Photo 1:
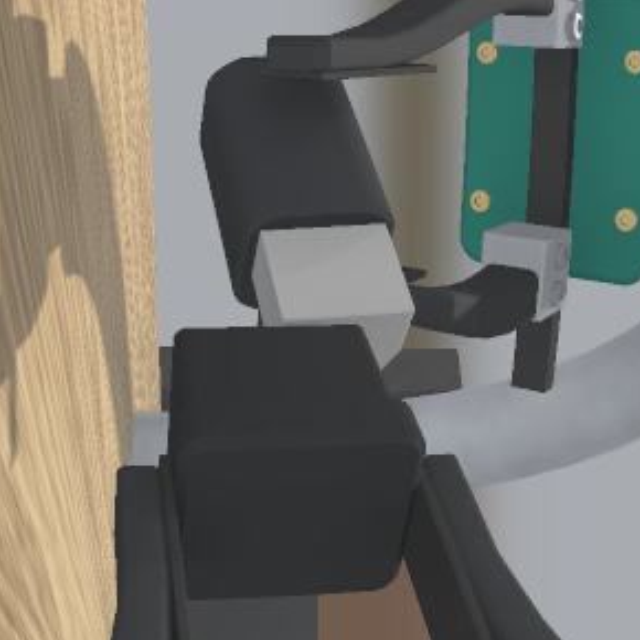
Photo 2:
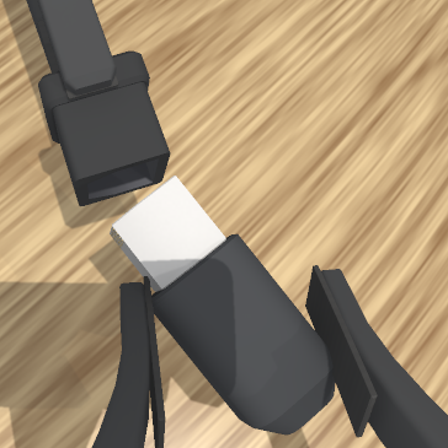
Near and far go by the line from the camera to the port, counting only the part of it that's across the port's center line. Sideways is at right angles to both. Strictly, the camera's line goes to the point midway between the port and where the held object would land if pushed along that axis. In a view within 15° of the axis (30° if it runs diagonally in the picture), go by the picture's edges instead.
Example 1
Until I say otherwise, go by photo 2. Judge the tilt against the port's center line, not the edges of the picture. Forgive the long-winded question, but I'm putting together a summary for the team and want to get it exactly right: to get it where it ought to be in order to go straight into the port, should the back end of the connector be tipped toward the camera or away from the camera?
Toward
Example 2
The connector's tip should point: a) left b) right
b
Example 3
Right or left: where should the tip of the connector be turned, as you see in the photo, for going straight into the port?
right
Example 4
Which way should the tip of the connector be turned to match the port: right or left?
Right
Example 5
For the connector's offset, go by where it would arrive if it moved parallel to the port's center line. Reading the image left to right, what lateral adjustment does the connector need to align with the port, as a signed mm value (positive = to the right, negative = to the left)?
-2 mm
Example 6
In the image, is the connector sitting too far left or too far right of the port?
Right
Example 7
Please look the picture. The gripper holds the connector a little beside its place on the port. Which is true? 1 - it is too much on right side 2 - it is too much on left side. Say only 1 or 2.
1
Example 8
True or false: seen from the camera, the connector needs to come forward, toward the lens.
False
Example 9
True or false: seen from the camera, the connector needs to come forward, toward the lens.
False
